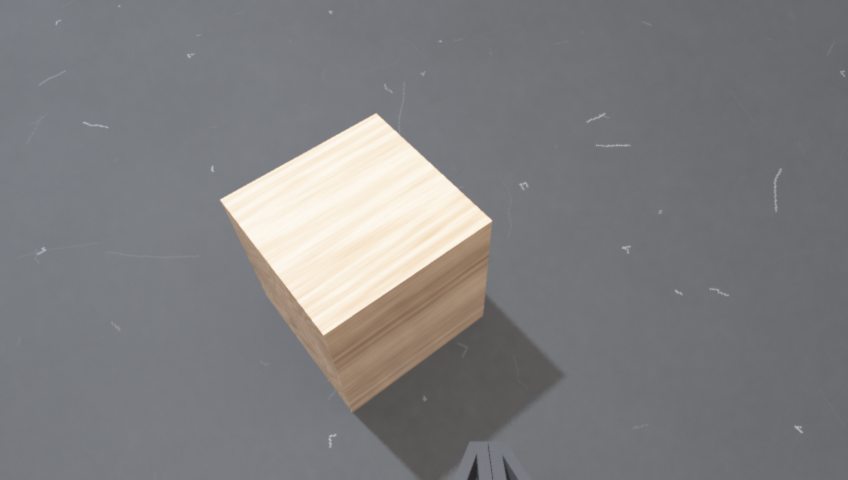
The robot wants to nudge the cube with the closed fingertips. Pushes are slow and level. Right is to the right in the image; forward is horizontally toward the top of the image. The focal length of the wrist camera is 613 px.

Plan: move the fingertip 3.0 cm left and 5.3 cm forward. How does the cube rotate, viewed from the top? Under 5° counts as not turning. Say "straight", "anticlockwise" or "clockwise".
straight

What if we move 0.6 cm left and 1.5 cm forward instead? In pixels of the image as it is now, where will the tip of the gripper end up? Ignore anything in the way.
[462, 394]

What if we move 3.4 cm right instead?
[621, 450]
